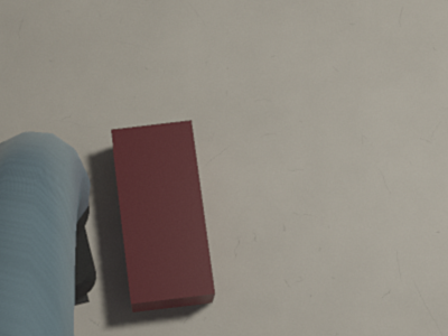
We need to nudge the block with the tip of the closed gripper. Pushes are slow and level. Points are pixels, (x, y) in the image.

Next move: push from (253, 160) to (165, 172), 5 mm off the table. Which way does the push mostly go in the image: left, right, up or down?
left

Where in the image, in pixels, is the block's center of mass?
(162, 216)

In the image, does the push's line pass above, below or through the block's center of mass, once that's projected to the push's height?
Above it

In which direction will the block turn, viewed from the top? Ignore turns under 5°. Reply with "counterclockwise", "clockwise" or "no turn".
counterclockwise
